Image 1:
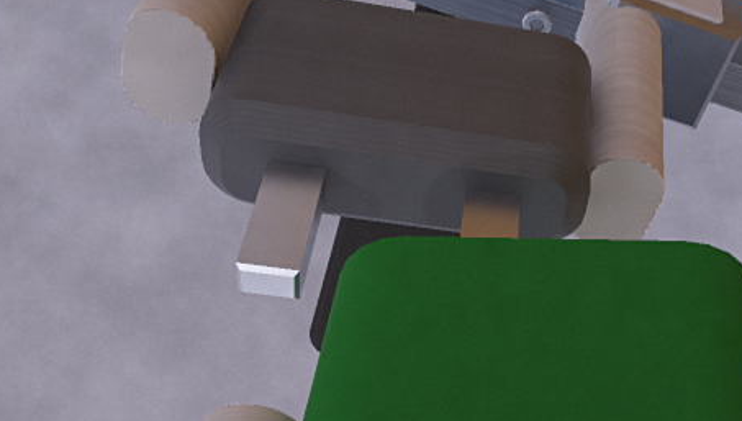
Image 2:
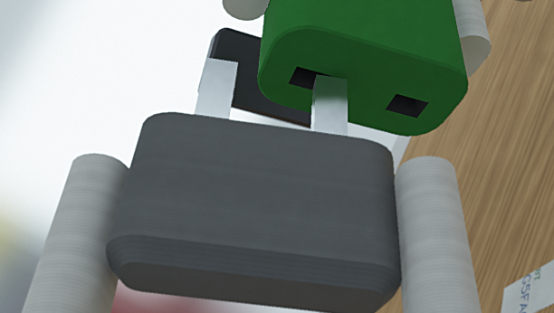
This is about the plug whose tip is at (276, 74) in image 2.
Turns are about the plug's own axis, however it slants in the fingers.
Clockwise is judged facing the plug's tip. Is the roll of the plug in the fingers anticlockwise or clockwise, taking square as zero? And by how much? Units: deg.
10° anticlockwise
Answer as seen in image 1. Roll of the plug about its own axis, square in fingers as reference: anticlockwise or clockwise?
Anticlockwise
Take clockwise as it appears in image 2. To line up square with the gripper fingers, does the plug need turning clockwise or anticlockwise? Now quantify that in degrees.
10° anticlockwise
